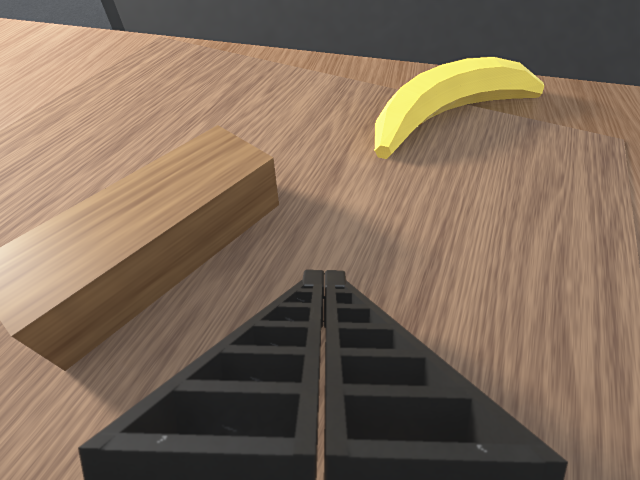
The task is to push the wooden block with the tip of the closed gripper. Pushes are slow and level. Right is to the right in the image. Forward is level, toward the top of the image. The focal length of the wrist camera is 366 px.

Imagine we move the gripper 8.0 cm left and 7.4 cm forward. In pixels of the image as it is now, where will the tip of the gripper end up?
[184, 179]

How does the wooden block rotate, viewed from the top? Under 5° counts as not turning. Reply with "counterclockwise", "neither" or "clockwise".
counterclockwise
